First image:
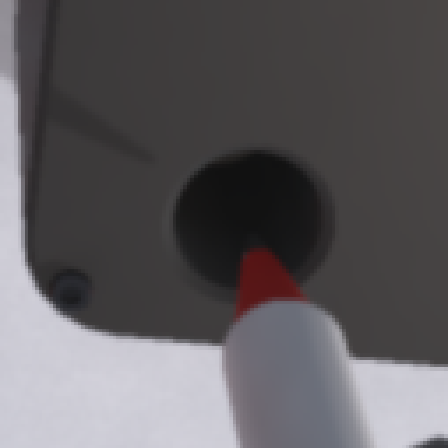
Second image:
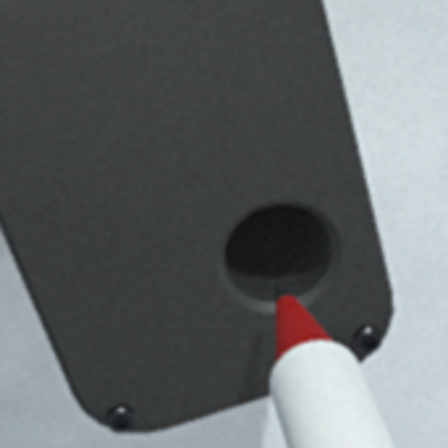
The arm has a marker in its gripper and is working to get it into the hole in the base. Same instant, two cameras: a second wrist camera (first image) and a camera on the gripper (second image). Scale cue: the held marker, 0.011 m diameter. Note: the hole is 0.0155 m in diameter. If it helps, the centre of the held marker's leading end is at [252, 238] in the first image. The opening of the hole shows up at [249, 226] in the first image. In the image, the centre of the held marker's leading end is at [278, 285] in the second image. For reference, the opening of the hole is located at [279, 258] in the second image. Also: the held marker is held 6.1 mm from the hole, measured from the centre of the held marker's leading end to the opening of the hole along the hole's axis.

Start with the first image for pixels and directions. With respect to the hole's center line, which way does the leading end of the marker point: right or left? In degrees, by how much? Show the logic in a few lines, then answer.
Leading end at [252, 238]
30 mm back along its center line: [291, 385]
If it were straight, that would be at [290, 385]
The difference has a component of 0.0 px right
At about 11.58 px/mm, that's 0.0 / 11.58 = 0.0 mm
Its tail end leans asin(0.0 / 30) = 0° that way
Answer: 0°

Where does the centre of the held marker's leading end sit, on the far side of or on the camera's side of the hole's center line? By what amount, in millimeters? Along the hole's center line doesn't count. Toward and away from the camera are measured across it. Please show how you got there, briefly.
The first image: leading end at [252, 238], hole at [249, 226]
The second image: leading end at [278, 285], hole at [279, 258]
Let g be the gap along the axis, d the offset away from the first image's camera, and s the offset to the right in the first image
s ≈ 0.0 mm
In the first image it looks 1.2 mm out along the axis: 0.43 g + 0.9 d = 1.2
In the second image it looks 3.4 mm out along the axis: 0.48 g - 0.28 d - 0.83 s = 3.4
Solving: g = 6.1 mm, d = -1.6 mm
Answer: 1.6 mm to the camera's side
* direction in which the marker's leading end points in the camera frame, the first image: [-0.10, -0.58, 0.80]
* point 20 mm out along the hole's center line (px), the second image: [308, 328]
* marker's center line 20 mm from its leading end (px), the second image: [307, 361]
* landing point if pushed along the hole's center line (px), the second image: [270, 265]
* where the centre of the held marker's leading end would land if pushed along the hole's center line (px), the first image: [245, 212]

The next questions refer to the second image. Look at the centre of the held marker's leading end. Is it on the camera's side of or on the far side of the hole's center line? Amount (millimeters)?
0.5 mm to the far side

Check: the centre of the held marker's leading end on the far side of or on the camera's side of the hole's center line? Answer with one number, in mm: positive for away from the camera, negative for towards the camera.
0.5

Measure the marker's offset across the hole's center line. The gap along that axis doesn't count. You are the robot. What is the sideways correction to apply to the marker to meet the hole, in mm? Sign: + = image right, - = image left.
+1.5 mm

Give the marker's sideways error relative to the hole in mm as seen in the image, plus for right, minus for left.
-1.5 mm
